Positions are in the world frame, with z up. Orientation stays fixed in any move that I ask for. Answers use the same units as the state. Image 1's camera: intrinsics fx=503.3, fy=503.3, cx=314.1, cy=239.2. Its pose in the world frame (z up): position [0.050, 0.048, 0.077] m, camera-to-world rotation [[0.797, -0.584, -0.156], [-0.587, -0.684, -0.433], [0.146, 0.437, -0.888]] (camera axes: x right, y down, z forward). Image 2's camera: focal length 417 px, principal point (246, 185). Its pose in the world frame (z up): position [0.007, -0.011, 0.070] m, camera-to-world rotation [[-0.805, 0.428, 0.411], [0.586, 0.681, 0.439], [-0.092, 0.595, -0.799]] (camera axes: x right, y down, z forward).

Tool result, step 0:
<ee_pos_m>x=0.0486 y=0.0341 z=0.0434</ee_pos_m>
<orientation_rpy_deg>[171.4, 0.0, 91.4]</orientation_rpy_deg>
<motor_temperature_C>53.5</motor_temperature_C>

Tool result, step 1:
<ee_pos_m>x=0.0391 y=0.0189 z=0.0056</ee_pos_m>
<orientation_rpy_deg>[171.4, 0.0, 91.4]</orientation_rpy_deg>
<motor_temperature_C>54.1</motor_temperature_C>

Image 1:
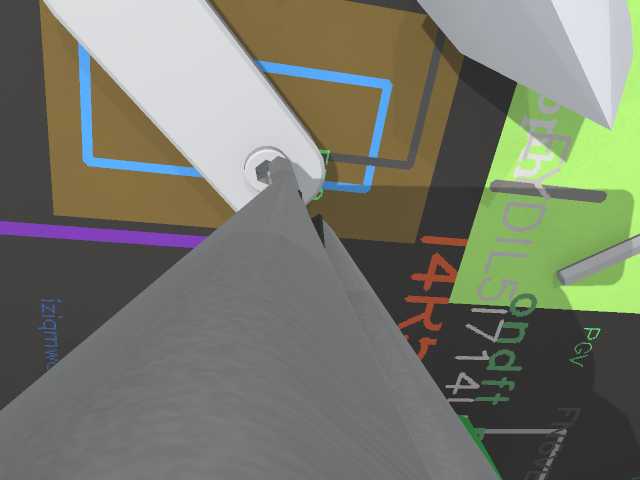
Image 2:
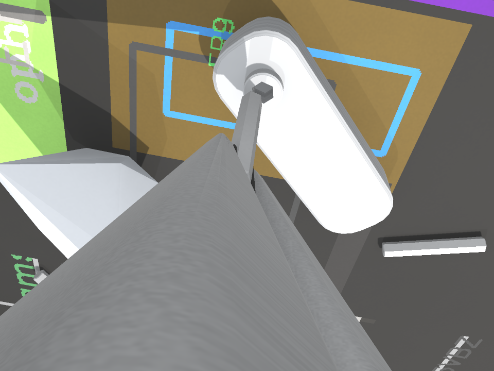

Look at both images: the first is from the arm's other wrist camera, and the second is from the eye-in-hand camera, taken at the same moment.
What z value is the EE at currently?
0.0056 m
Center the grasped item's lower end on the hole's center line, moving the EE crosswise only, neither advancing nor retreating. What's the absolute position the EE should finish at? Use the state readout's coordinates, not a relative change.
x=0.0364 y=0.0192 z=0.0056
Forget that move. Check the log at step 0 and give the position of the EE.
x=0.0486 y=0.0341 z=0.0434
